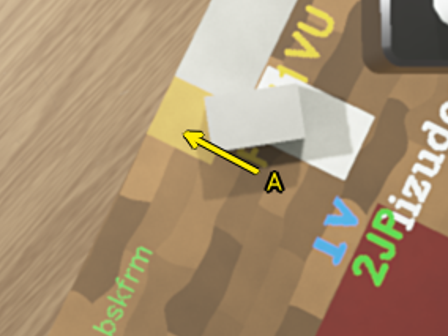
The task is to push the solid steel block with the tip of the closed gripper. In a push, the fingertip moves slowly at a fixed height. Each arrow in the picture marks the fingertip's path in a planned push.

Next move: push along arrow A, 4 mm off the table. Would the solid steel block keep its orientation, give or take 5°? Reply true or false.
false
